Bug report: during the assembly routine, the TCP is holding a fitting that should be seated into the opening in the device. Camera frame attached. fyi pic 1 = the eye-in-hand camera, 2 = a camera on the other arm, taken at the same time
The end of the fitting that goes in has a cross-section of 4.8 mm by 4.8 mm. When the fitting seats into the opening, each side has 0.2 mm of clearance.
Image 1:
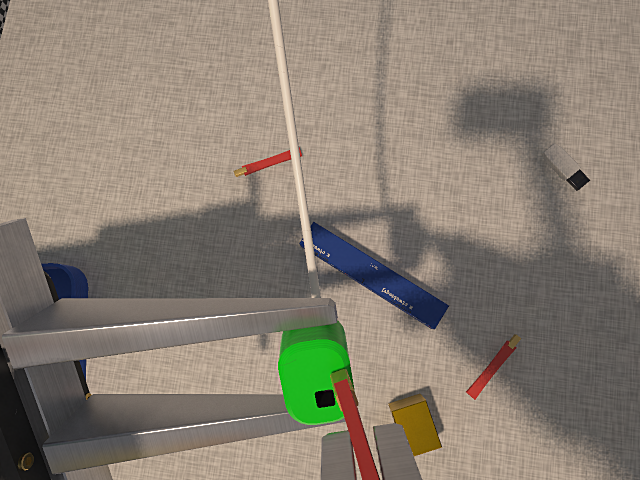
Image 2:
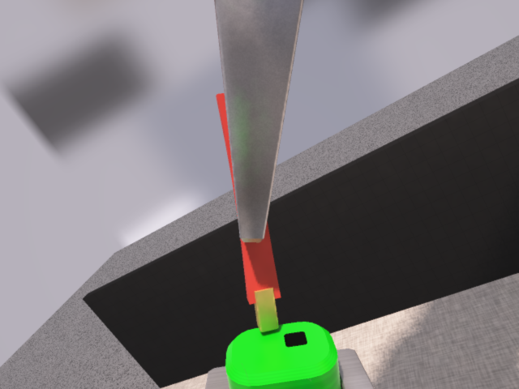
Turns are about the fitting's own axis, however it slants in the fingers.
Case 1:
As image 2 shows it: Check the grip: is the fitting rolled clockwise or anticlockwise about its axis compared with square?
anticlockwise
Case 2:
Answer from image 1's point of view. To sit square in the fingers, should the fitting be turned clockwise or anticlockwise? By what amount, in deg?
clockwise, 10°
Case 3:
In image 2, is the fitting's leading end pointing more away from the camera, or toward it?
away
